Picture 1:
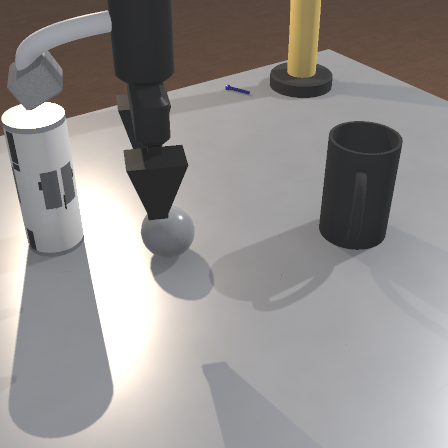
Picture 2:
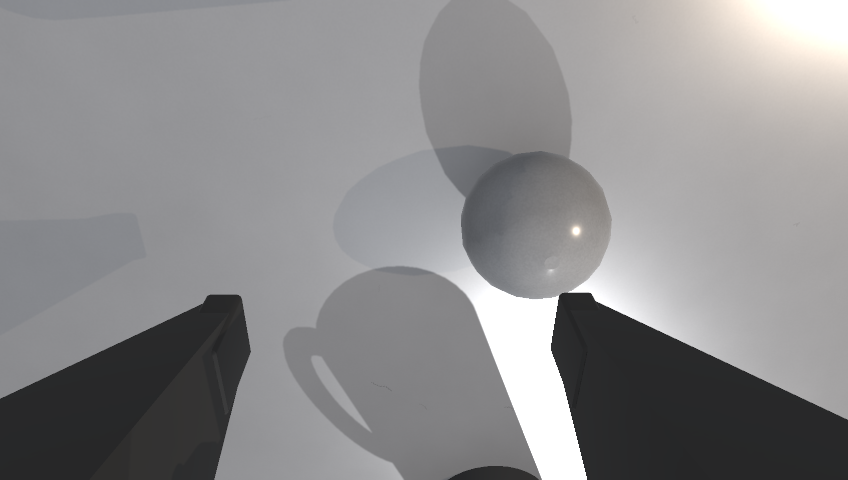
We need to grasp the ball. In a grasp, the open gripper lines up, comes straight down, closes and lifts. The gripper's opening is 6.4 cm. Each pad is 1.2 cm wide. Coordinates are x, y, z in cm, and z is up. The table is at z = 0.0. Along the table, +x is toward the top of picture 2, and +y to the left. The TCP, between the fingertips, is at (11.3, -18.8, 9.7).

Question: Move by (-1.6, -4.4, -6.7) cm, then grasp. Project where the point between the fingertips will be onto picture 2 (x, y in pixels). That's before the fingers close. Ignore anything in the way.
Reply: (534, 236)

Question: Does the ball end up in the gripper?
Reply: Yes.
